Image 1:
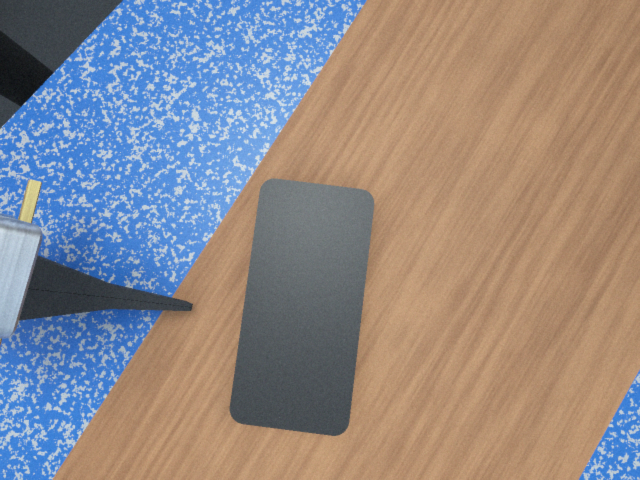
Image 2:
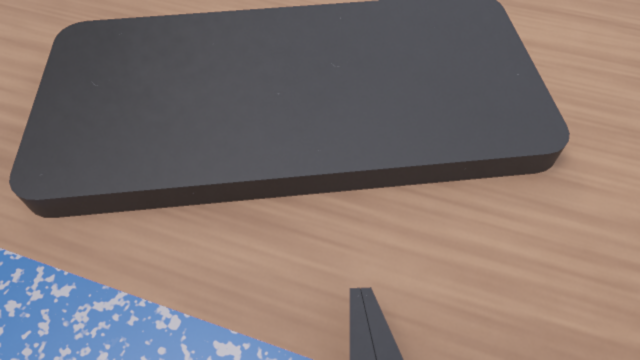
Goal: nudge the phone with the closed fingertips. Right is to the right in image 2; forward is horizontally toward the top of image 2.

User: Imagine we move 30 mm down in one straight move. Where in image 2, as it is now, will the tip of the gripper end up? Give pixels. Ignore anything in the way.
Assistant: (353, 343)

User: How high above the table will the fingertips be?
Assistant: -25 mm

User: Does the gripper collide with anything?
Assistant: Yes.

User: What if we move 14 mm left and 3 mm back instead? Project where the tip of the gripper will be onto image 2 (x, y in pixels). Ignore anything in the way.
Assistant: (299, 317)

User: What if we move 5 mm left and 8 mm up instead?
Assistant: (337, 291)
